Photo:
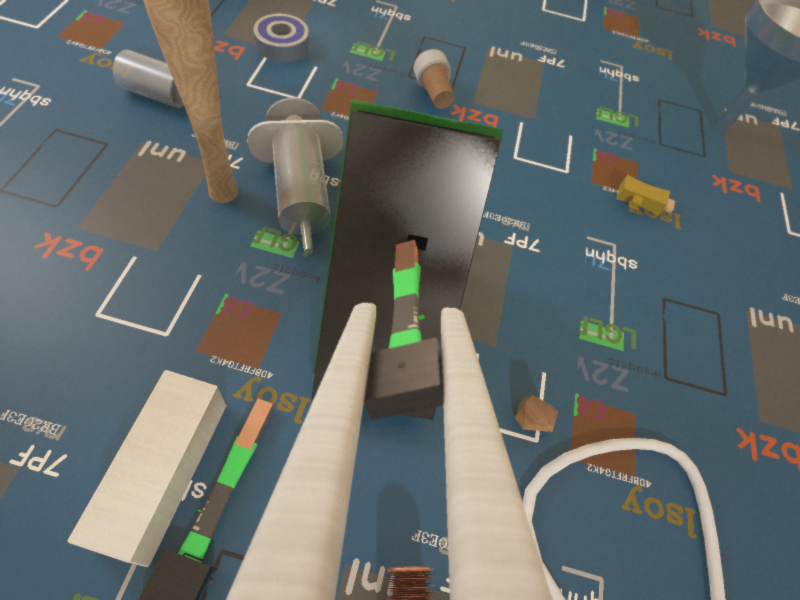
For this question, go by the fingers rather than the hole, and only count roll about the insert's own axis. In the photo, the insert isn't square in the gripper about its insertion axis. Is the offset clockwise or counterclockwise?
Counterclockwise

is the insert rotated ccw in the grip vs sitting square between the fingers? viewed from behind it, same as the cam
yes

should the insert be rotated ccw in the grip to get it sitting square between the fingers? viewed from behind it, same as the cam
no

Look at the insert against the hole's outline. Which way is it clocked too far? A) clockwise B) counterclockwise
B

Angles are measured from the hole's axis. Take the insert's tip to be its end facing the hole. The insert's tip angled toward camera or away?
toward

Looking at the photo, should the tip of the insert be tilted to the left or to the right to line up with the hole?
To the right.

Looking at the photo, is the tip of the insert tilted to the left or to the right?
To the left.

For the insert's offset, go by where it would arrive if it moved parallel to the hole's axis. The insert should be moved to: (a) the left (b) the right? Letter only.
b

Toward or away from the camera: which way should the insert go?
Toward the camera
